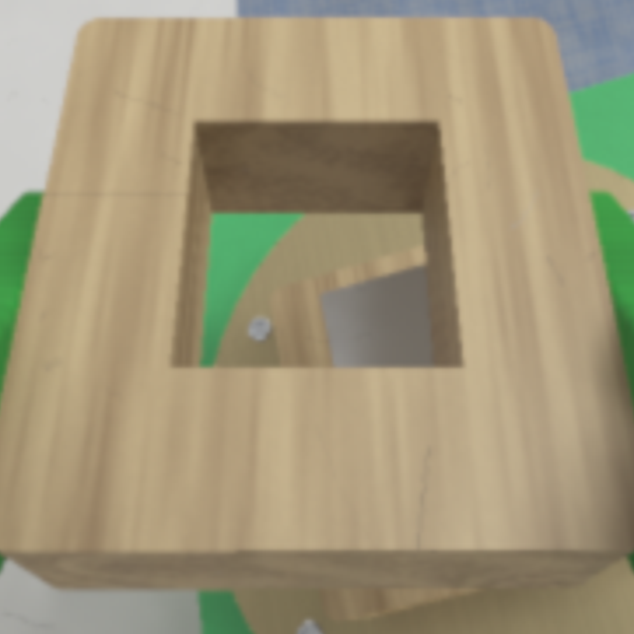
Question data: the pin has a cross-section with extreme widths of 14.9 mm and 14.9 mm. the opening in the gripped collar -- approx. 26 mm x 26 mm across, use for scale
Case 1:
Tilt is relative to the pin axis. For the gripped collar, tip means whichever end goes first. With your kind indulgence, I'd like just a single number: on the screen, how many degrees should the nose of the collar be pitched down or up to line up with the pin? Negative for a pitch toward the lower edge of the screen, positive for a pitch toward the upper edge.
+7°

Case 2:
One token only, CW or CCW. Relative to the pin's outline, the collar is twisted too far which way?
CW

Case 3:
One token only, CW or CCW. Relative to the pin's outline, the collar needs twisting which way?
CCW

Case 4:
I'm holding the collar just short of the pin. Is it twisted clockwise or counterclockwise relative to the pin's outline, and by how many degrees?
Clockwise, 11 degrees.

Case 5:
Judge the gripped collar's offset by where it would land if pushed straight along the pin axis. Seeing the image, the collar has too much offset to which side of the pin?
The left

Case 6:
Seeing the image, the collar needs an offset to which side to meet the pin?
The right

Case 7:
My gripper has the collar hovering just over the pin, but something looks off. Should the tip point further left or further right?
Further right.

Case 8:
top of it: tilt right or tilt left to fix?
left

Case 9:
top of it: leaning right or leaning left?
right
